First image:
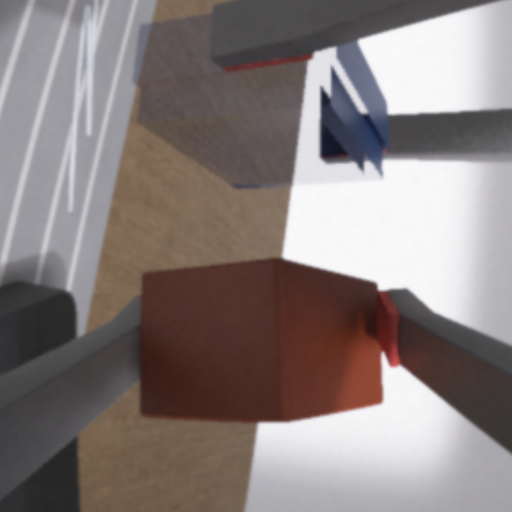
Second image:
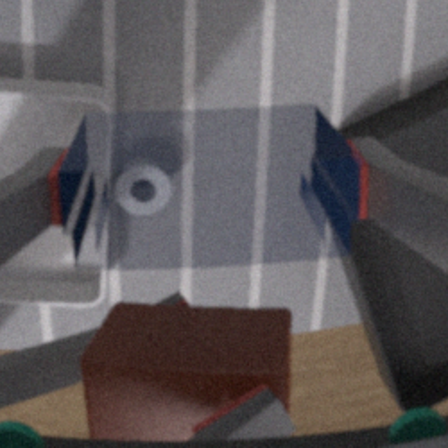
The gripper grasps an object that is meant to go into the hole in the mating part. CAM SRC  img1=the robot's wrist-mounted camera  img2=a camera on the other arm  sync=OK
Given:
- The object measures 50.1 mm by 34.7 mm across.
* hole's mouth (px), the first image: [274, 155]
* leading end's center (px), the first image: [268, 279]
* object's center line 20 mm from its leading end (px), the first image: [270, 366]
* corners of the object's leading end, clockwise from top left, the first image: [141, 272], [280, 256], [377, 281], [260, 294]
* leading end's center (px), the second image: [191, 334]
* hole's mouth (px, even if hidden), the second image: [208, 226]
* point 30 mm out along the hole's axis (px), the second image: [211, 326]
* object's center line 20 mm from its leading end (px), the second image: [194, 394]
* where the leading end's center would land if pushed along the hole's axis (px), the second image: [187, 230]
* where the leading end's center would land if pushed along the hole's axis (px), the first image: [274, 149]
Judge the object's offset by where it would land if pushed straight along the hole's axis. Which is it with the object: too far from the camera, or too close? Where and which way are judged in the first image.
Too close to the camera, 5.4 mm.
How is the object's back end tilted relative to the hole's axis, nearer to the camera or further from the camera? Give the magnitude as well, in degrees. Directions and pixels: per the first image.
1° nearer
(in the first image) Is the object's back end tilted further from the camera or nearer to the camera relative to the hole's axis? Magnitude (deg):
1° nearer
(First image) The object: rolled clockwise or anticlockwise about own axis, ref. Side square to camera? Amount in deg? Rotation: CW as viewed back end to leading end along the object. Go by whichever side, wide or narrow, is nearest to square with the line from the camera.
30° anticlockwise
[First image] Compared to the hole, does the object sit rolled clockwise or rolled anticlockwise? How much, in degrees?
11° anticlockwise
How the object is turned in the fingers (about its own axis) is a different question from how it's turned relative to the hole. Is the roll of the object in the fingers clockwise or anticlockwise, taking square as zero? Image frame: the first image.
anticlockwise
